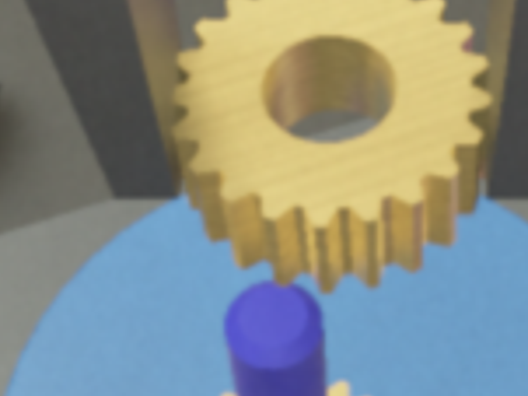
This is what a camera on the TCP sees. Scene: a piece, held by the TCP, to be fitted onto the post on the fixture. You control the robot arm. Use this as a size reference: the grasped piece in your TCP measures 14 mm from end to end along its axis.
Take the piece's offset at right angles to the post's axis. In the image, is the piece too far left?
No
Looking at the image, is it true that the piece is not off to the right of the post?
No
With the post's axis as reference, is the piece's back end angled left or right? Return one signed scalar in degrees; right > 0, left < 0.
-1
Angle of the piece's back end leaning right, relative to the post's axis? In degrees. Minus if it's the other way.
-1
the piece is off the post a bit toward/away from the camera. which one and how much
away, 4 mm
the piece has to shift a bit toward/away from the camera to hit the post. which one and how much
toward, 4 mm
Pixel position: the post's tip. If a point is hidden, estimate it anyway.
[272, 315]
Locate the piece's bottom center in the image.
[335, 161]
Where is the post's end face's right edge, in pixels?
[307, 312]
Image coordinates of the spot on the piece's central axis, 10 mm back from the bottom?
[330, 107]
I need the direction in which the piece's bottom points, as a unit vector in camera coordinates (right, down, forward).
[0.02, 0.59, 0.81]
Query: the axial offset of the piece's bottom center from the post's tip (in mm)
26 mm
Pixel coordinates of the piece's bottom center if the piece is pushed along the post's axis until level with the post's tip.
[339, 279]
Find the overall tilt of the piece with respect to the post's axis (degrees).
1 degree
